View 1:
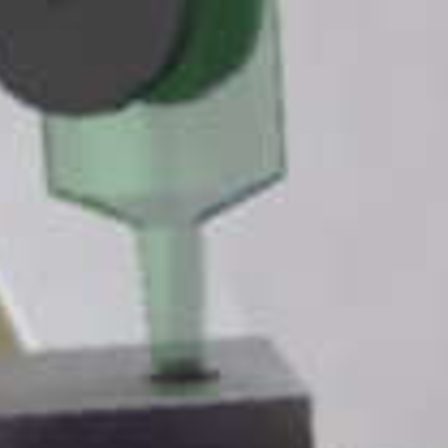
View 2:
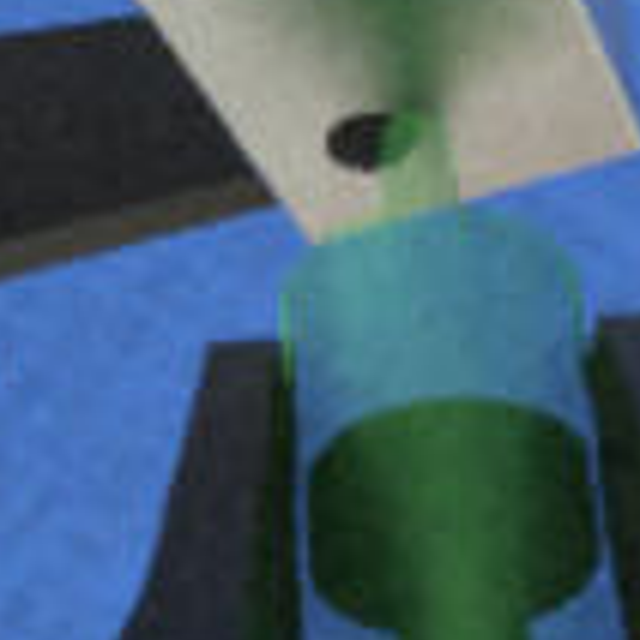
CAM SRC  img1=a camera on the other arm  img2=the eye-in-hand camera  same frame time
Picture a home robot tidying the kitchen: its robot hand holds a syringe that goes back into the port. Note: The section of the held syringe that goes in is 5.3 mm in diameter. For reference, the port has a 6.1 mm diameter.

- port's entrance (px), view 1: [183, 376]
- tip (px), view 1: [178, 363]
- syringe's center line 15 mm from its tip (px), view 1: [165, 173]
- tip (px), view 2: [414, 133]
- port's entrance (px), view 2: [369, 142]
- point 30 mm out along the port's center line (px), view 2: [395, 524]
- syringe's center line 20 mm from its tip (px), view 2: [437, 374]
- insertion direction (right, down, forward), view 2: [-0.07, -0.82, 0.56]
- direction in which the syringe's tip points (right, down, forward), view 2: [-0.08, -0.81, 0.58]
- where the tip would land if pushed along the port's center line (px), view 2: [414, 128]
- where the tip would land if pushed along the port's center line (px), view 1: [179, 369]
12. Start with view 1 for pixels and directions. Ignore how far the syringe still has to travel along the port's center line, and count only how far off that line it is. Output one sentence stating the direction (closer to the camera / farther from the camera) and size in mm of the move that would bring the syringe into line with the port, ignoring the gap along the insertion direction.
Move it 3.2 mm closer to the camera.
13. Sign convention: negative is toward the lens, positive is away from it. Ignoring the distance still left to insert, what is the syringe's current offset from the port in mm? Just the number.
3.2
